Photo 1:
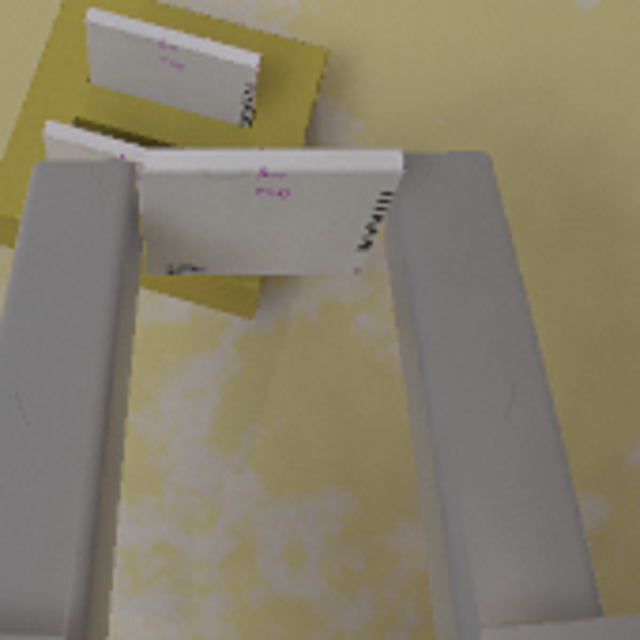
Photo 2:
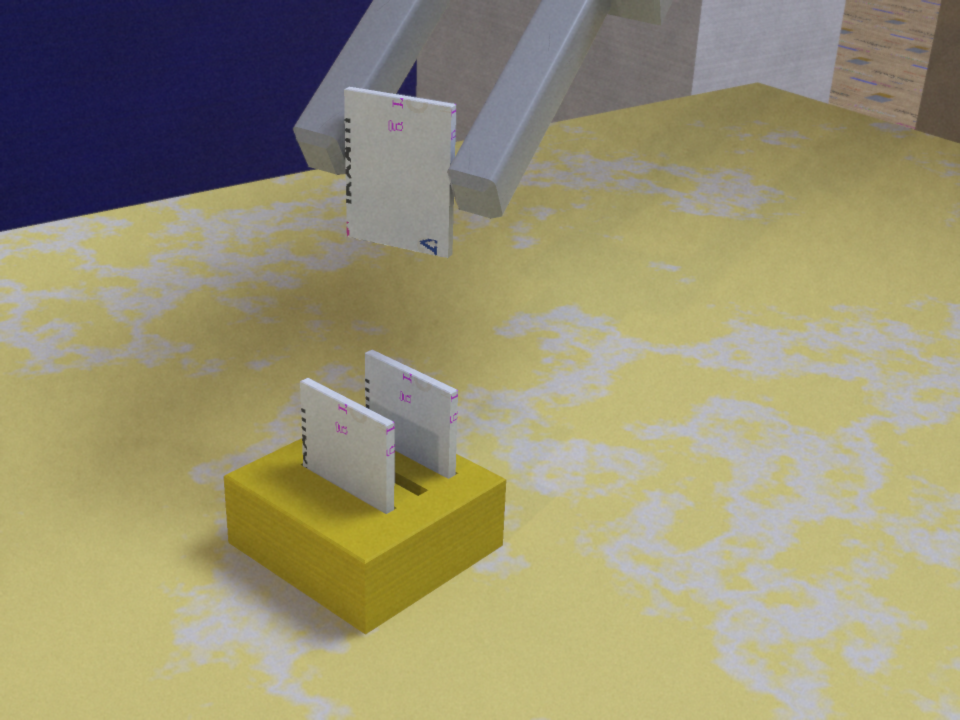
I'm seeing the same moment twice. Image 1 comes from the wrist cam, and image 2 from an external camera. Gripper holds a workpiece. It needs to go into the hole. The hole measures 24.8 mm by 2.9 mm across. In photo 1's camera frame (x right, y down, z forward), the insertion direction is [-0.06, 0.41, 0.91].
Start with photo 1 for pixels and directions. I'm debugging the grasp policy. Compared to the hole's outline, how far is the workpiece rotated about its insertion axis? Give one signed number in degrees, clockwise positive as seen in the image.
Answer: -17°
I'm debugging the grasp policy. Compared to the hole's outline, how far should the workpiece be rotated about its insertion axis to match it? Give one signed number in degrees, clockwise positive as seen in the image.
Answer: 17°
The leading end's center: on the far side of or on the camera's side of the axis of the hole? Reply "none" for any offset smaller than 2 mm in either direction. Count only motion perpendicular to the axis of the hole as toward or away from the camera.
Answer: camera's side
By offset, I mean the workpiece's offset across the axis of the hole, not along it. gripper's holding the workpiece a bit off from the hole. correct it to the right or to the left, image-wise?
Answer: to the left
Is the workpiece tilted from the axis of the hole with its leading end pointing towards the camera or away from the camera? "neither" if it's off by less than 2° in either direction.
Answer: neither
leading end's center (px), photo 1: (251, 266)
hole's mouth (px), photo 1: (153, 148)
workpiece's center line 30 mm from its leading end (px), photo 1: (272, 167)
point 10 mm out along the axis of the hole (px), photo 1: (153, 121)
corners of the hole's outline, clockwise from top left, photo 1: (74, 116), (239, 163), (234, 181), (68, 134)
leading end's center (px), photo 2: (398, 246)
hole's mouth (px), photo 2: (379, 468)
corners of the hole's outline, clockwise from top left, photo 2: (332, 448), (342, 443), (428, 490), (418, 496)
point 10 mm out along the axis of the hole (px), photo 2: (379, 426)
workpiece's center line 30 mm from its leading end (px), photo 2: (399, 106)
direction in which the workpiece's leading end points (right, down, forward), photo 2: [-0.03, 0.88, 0.47]
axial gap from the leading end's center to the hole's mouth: 35.7 mm
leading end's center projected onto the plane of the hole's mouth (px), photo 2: (398, 394)
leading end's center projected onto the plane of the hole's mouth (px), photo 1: (235, 344)
